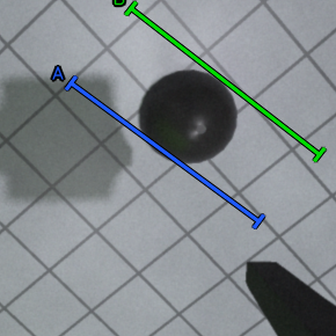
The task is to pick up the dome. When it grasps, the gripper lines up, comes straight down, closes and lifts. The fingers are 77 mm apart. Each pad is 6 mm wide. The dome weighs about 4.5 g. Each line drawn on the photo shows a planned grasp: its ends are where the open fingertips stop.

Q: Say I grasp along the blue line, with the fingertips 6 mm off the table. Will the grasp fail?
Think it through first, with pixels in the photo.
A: Open fingertips: (71, 83) and (258, 221)
Way in: clear.
The fingers overlap it by 5 mm from their tips.
They only catch its edge, so the first finger pushes it aside.
Answer: Yes
